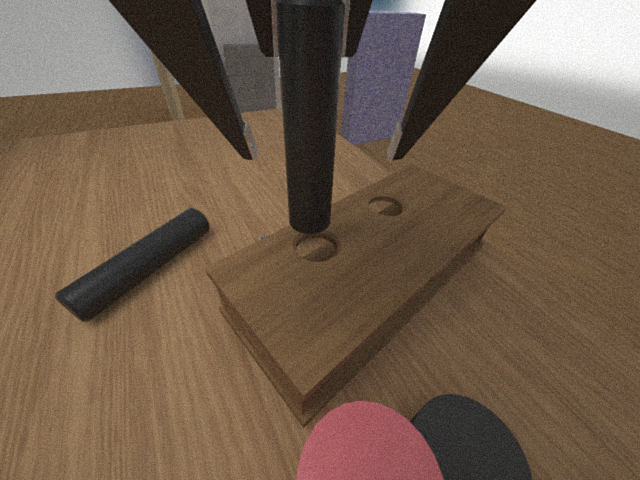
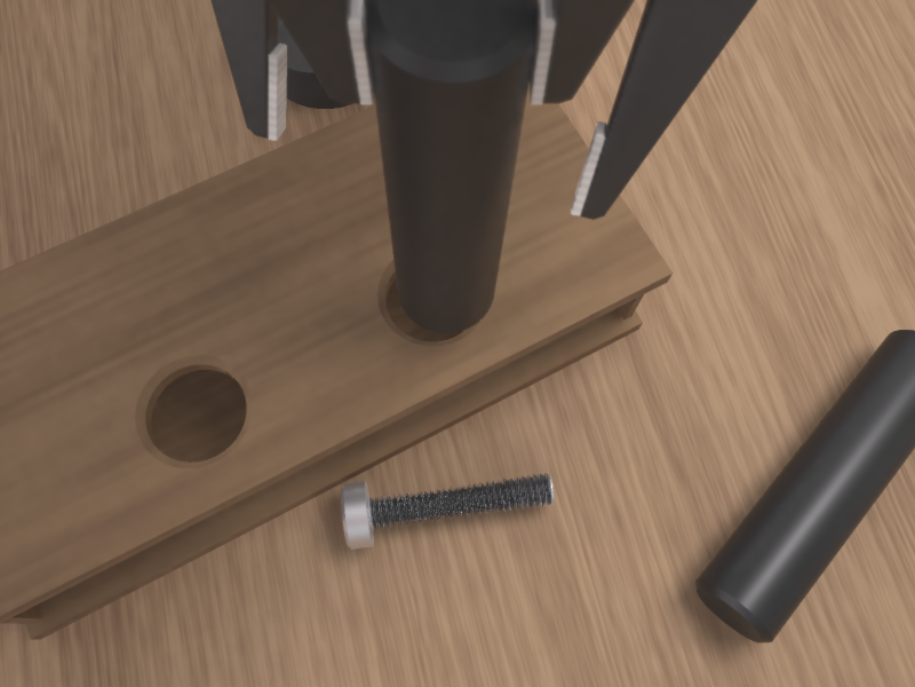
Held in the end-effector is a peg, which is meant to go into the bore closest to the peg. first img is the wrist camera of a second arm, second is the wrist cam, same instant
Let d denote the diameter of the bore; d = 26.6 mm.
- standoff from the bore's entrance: 14.1 mm
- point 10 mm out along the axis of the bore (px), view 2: [432, 279]
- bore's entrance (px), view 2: [433, 293]
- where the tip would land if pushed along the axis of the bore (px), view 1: [309, 239]
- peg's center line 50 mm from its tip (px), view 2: [448, 193]

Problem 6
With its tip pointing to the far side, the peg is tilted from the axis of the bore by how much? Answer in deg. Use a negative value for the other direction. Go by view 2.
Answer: 0
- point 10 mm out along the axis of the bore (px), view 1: [317, 232]
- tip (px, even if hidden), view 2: [446, 290]
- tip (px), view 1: [309, 222]

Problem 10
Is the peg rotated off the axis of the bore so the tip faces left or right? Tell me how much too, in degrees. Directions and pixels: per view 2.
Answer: left, 1 degree
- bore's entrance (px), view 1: [316, 244]
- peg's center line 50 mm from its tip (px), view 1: [310, 143]
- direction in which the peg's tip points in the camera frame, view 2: [-0.02, 0.34, 0.94]

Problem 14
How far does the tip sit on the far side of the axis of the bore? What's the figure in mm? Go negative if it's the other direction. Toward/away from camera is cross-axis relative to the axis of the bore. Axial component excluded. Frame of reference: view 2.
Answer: -5.1
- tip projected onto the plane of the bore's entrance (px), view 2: [446, 310]

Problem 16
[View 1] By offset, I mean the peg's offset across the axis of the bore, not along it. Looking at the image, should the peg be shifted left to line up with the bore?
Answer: No

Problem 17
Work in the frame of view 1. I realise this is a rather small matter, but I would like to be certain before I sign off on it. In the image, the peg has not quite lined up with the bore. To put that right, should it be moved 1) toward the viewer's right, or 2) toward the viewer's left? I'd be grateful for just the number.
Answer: 1

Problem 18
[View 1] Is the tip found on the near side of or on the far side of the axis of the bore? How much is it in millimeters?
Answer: far side, 3.9 mm
